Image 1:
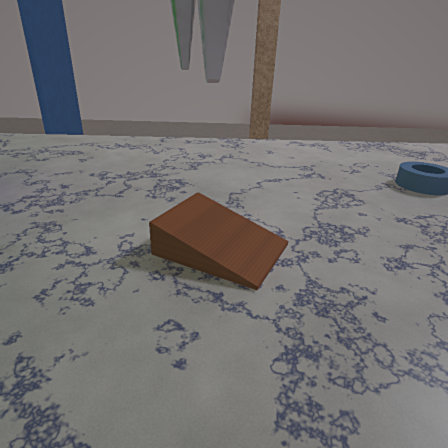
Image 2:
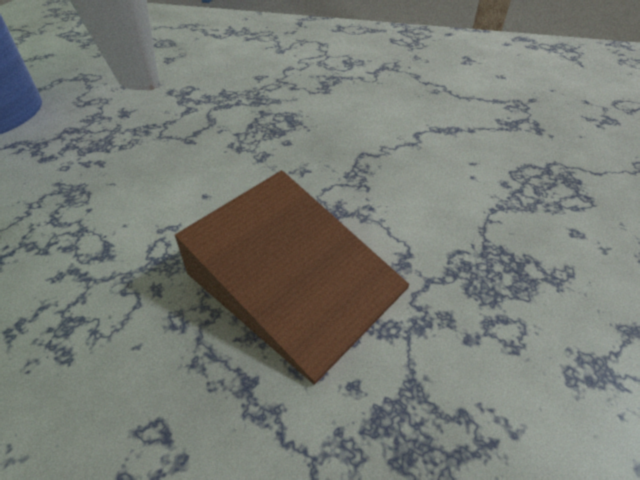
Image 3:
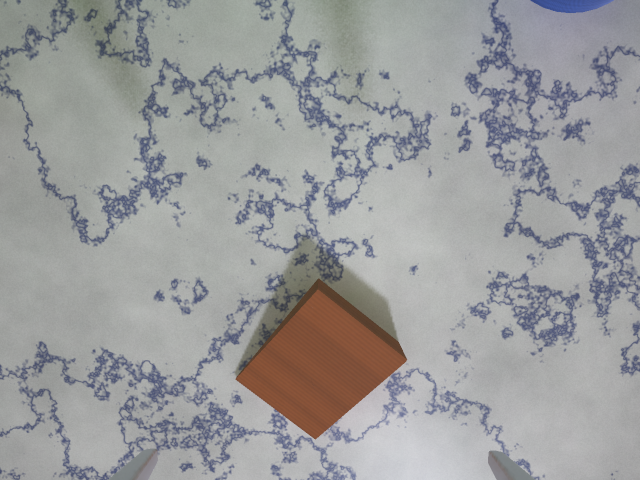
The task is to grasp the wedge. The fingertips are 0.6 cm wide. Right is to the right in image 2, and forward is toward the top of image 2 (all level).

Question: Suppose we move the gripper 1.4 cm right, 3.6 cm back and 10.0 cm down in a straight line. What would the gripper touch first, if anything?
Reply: The wedge
